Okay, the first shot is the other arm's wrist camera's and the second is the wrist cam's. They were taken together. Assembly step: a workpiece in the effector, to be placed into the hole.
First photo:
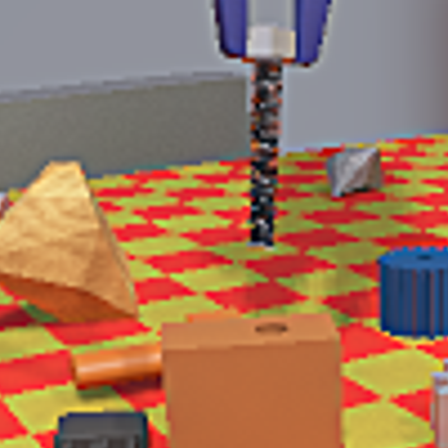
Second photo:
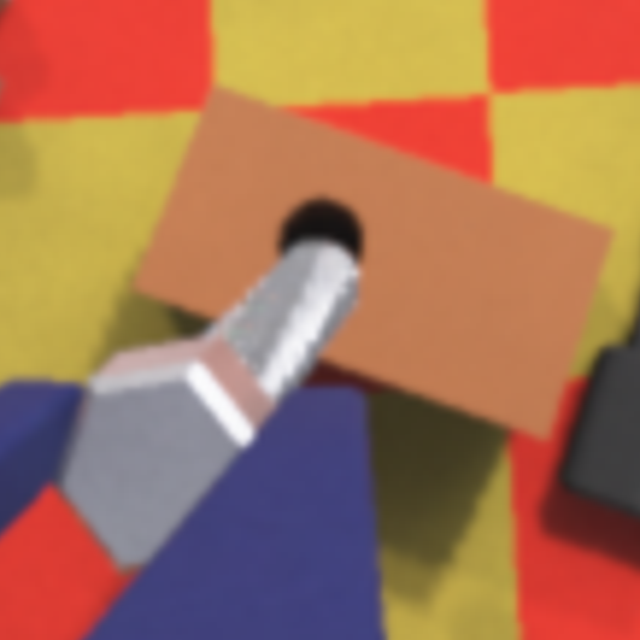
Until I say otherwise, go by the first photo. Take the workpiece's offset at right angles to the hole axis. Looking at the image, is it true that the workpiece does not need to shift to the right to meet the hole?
No
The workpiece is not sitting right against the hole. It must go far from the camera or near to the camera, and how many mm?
Near to the camera, by 4 mm.
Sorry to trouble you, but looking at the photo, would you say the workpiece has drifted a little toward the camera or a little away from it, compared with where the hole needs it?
away
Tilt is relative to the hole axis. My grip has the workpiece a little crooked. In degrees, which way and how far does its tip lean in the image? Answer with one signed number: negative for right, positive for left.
4°
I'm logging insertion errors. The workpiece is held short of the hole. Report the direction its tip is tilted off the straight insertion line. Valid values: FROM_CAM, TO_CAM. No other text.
TO_CAM
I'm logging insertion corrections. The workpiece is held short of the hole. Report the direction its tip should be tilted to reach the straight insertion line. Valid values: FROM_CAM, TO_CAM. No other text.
FROM_CAM
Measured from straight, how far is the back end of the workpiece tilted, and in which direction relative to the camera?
16°, away from the camera
